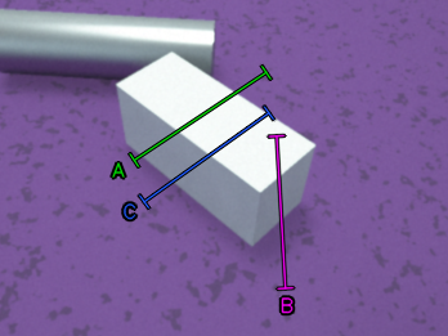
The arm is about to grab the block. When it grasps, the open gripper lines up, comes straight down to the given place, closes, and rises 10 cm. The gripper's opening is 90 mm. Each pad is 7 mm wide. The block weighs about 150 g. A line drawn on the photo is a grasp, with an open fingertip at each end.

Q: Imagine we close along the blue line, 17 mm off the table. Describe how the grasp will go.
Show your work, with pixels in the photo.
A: Open fingertips: (144, 201) and (268, 113)
Way in: clear.
The fingers overlap it by 27 mm from their tips.
Width at the pads: 37 mm
Once gripped, the pads press on it head-on.
Weight: about 150 g
Center of mass: (209, 144), 3 mm horizontally from the middle of where it's gripped
The pads can hold that.
Answer: It's held firmly, and lifts cleanly.
